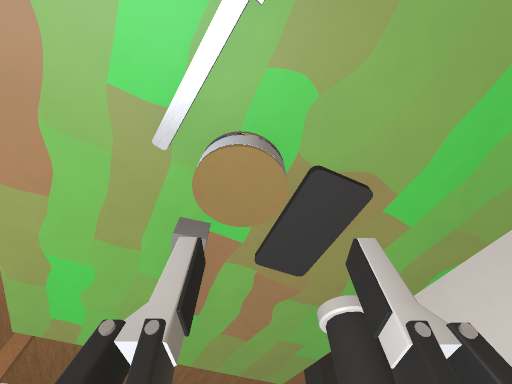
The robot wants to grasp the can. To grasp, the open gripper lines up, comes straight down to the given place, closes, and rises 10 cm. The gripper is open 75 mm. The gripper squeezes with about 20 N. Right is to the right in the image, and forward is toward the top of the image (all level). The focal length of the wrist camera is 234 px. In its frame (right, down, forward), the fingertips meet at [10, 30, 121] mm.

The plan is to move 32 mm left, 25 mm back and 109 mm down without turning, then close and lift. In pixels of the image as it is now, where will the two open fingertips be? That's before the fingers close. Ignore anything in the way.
[196, 181] and [273, 182]

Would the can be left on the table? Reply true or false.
true
